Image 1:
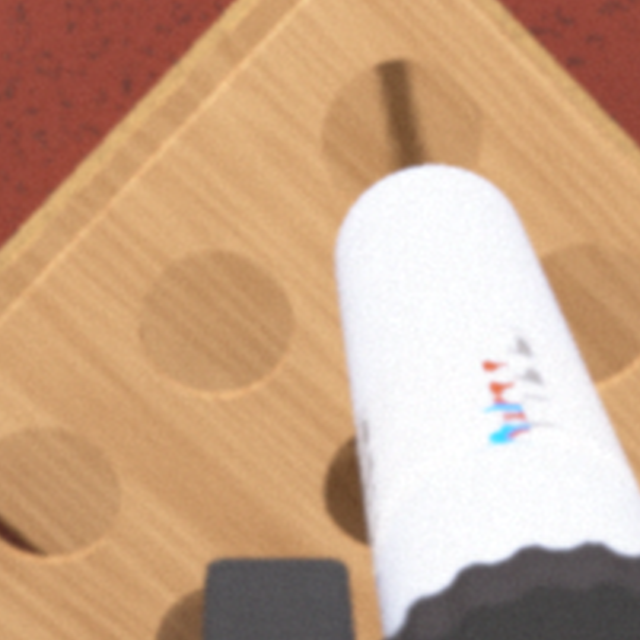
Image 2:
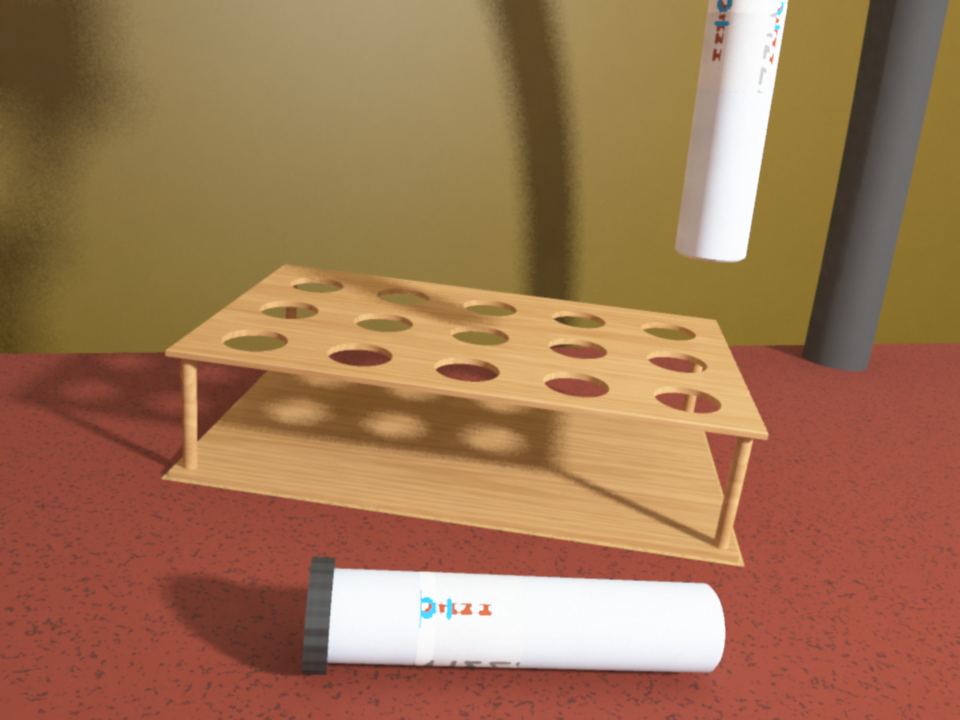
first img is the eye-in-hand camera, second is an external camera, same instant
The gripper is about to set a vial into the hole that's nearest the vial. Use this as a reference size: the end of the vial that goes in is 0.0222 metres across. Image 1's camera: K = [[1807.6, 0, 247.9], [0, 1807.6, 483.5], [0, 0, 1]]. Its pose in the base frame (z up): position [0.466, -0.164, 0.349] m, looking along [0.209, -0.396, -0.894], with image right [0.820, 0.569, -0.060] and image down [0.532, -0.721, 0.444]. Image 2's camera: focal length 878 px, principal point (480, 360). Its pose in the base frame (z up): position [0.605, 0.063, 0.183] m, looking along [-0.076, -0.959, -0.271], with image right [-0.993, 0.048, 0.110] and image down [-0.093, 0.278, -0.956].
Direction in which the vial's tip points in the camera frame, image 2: [-0.07, 0.95, 0.31]
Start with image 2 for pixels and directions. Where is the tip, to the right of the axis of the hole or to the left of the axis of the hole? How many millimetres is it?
2.1 mm left
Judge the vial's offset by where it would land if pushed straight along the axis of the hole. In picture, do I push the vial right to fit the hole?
Yes
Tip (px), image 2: (709, 255)
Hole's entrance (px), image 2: (687, 399)
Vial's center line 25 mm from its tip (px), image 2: (721, 177)
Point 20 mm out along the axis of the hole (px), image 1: (413, 173)
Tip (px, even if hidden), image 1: (429, 257)
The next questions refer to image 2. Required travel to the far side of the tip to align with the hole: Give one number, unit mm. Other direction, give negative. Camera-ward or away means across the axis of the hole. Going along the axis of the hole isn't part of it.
-2.0
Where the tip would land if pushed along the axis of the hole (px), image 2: (681, 396)
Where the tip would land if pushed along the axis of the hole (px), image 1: (399, 160)
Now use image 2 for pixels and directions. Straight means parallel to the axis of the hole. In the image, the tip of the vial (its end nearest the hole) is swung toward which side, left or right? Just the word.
right
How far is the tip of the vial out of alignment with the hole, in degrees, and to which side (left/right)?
2 degrees, right
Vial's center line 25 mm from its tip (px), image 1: (451, 335)
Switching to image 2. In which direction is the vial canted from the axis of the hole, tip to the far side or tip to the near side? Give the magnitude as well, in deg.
1 degree to the near side
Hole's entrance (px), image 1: (402, 140)
